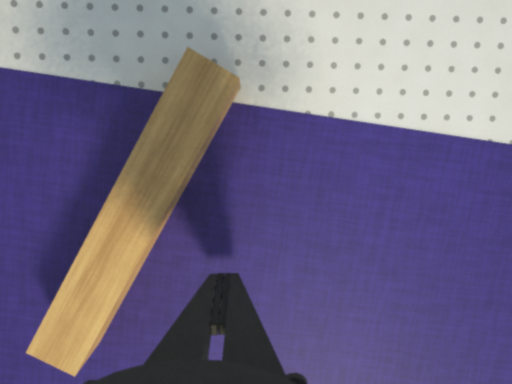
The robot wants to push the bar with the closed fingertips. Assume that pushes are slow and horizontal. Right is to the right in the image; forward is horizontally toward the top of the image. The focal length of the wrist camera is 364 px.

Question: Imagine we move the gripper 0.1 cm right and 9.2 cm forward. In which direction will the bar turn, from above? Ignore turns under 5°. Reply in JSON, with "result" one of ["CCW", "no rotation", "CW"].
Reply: {"result": "CCW"}
